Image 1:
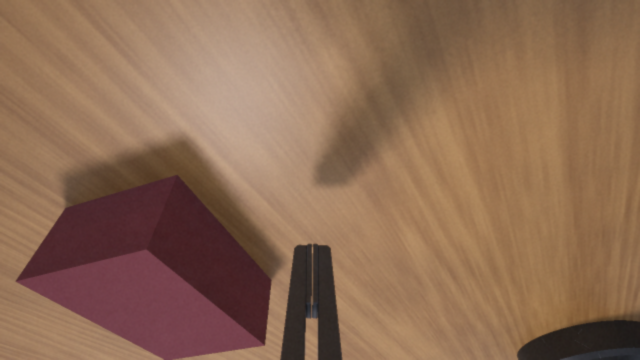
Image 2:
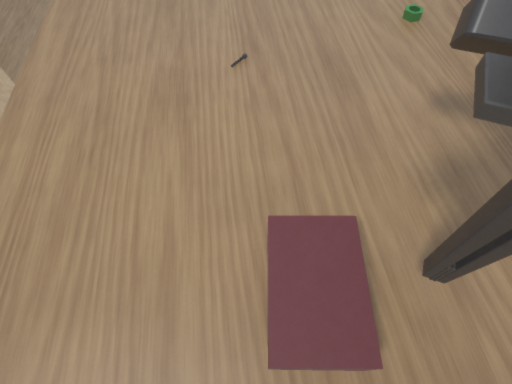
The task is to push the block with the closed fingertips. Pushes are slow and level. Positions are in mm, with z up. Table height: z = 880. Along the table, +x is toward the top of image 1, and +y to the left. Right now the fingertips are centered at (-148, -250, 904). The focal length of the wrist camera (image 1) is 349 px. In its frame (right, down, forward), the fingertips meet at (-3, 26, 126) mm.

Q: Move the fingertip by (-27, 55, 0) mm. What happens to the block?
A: It slides along with almost no turn.

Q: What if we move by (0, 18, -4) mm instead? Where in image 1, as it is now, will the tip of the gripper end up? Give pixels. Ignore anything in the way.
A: (262, 243)
